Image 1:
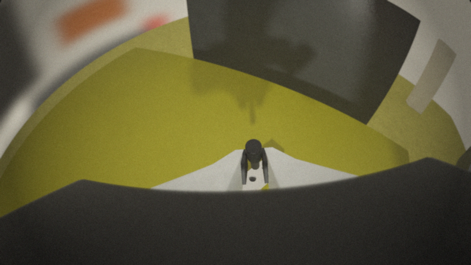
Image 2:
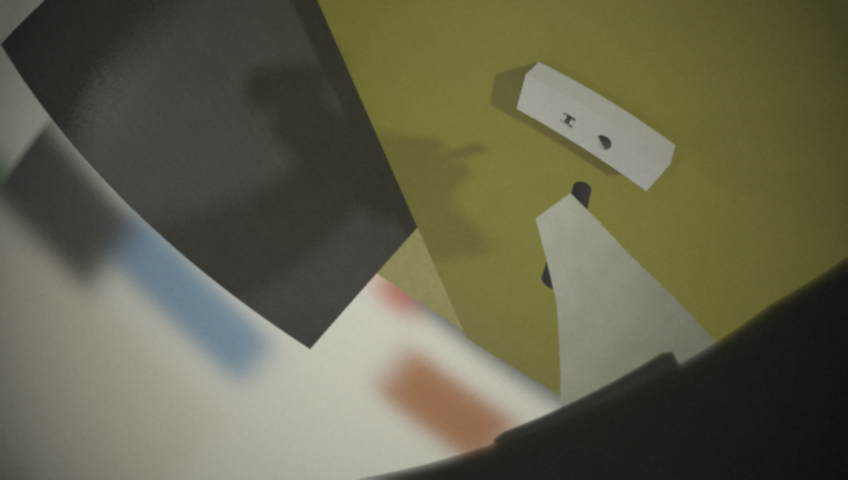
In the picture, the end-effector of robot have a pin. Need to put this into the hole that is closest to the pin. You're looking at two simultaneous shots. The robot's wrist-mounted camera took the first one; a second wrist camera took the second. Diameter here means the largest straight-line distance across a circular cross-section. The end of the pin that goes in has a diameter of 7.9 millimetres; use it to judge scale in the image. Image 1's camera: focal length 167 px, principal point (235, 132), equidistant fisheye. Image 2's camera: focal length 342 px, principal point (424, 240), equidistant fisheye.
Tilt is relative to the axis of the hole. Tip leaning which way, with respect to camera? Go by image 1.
Away from the camera.
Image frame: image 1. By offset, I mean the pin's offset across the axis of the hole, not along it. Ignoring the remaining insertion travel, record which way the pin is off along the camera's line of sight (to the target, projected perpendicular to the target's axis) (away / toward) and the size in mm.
Toward, 1.6 mm
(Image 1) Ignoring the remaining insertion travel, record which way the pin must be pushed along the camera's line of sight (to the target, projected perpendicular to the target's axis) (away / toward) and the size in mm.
Away, 1.6 mm
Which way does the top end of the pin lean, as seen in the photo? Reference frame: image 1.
Left
